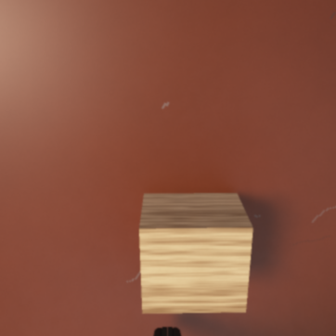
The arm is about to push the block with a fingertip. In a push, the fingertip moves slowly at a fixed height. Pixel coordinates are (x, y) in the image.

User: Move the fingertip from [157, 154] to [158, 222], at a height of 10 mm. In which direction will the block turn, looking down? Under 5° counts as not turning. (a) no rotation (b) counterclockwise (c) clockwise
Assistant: b
